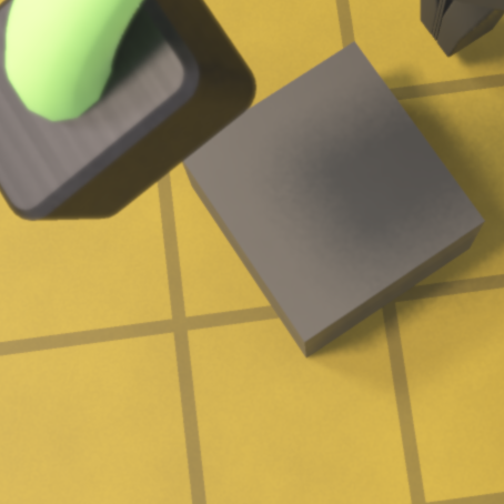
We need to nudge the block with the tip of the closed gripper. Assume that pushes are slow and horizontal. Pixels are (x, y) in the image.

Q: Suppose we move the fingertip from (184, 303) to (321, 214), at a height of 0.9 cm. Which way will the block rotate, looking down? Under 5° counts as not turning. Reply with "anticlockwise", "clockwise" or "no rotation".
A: no rotation
